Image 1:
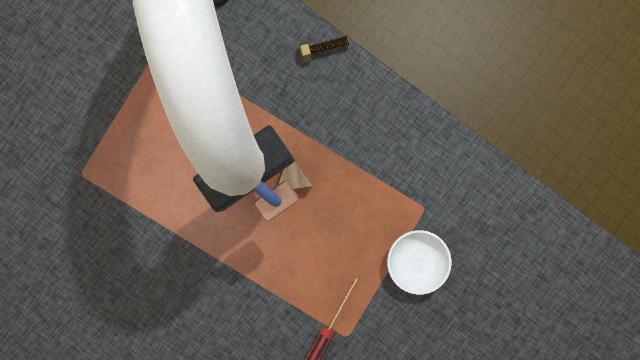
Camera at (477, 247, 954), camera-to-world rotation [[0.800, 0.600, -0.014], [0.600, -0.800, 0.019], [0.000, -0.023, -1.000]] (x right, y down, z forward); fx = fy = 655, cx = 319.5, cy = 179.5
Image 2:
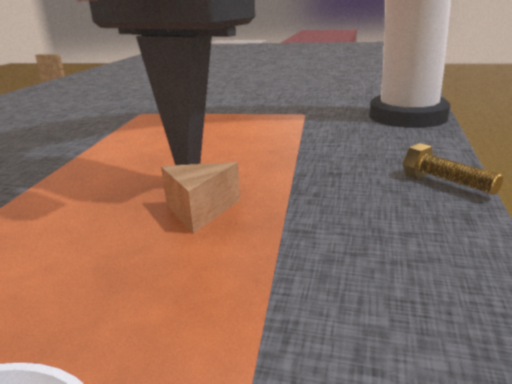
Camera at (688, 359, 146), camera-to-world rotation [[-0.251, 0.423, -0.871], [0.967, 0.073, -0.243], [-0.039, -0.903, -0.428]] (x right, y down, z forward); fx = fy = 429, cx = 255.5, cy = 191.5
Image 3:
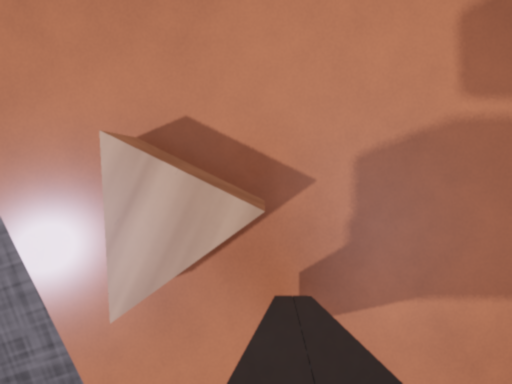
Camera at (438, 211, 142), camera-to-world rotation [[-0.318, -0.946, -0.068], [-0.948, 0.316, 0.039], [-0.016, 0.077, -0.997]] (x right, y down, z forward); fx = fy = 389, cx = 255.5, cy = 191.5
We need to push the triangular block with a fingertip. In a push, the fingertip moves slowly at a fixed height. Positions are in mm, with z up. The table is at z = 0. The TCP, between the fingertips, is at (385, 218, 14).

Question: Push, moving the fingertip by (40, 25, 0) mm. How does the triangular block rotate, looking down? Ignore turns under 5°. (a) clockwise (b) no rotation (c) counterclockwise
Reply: b
